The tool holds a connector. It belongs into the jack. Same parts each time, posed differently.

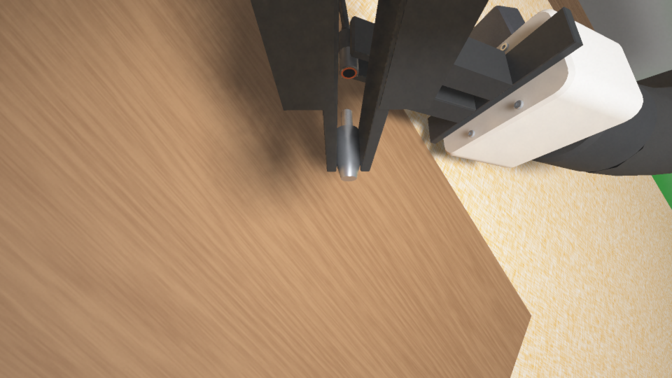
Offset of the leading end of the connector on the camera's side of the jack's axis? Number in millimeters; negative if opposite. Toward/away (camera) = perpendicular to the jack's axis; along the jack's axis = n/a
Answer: -1
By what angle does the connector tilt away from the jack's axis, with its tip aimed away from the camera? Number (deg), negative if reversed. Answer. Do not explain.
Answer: 0
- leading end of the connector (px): (346, 110)
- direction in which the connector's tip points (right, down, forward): [-0.02, -0.95, 0.32]
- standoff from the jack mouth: 21 mm

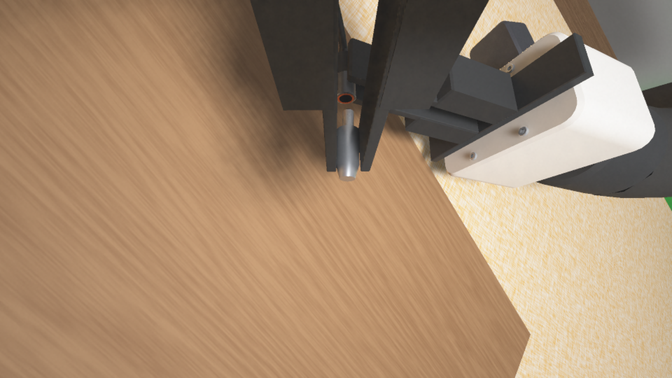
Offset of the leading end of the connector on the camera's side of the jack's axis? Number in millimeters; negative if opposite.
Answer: -3
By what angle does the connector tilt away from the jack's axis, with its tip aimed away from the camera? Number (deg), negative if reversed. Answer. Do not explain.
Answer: 1
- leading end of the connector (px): (348, 110)
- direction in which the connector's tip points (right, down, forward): [0.02, -0.95, 0.31]
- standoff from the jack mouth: 5 mm

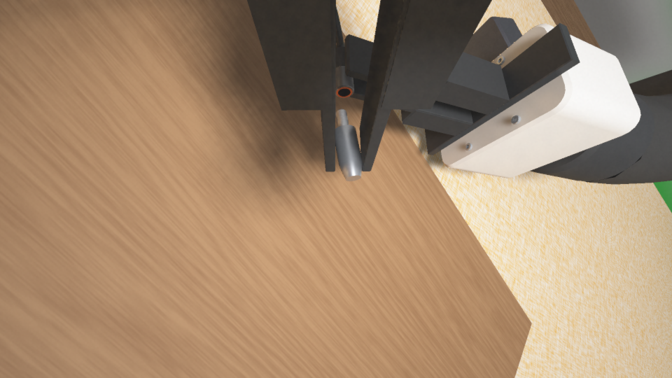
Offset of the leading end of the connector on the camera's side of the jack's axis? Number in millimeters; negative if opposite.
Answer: 0
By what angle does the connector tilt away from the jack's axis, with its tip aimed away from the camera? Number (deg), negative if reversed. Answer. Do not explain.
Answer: -1
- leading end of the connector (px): (340, 111)
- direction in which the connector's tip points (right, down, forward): [-0.16, -0.94, 0.31]
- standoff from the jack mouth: 11 mm

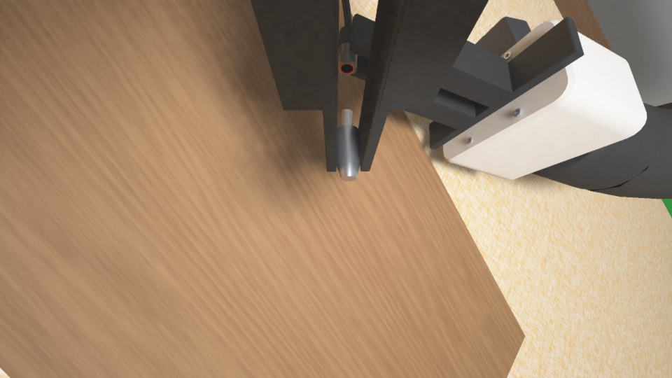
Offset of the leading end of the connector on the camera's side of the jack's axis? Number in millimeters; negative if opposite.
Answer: -2
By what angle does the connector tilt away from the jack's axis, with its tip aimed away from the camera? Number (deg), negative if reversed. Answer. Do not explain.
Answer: -2
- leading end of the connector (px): (346, 110)
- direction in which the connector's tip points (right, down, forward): [-0.02, -0.95, 0.32]
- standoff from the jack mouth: 24 mm

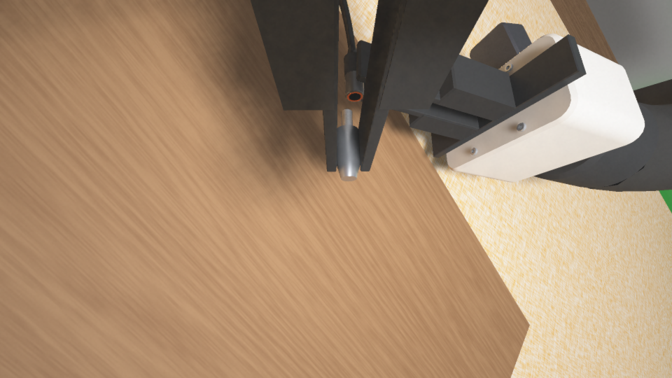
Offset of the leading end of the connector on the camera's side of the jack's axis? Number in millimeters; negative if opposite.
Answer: 5
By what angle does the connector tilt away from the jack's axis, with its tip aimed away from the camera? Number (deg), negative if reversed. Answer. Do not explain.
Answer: 1
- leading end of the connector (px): (346, 110)
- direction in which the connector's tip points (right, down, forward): [-0.02, -0.95, 0.32]
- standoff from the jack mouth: 11 mm

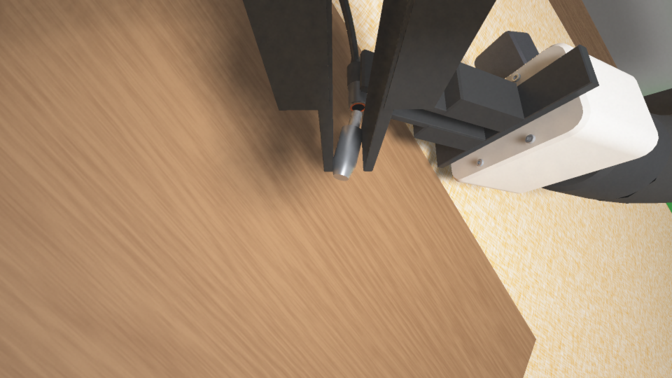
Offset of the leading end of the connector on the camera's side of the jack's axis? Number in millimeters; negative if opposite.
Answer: 1
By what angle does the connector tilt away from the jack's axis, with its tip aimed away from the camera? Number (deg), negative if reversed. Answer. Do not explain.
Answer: 2
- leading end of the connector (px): (357, 112)
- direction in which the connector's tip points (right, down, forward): [0.23, -0.92, 0.33]
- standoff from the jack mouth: 4 mm

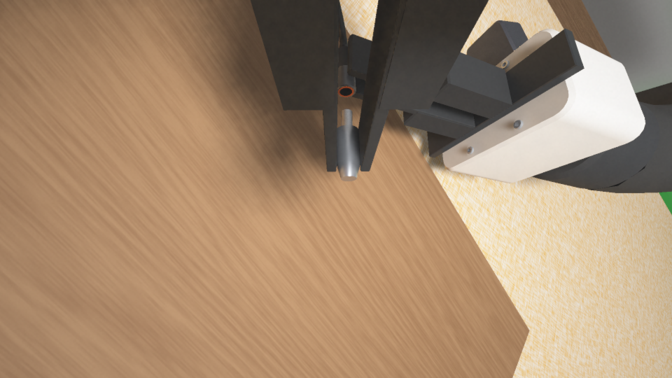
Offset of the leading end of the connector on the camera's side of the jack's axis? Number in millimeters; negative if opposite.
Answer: 0
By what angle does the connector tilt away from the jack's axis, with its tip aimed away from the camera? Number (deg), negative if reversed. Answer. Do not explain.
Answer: 0
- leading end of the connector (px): (346, 110)
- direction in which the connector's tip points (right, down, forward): [-0.02, -0.95, 0.32]
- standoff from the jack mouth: 11 mm

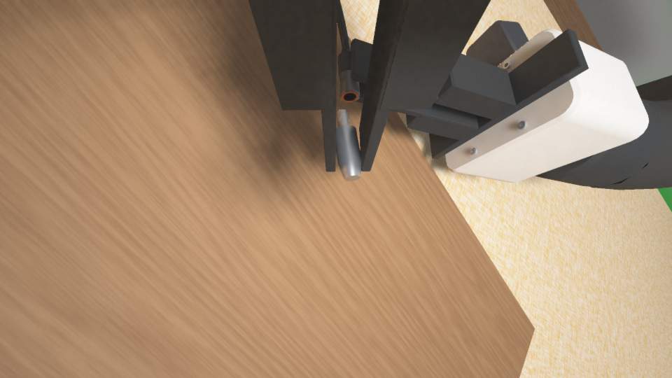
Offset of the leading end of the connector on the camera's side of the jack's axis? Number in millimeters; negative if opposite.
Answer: 0
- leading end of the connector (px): (341, 111)
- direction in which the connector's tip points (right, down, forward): [-0.13, -0.94, 0.32]
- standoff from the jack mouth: 8 mm
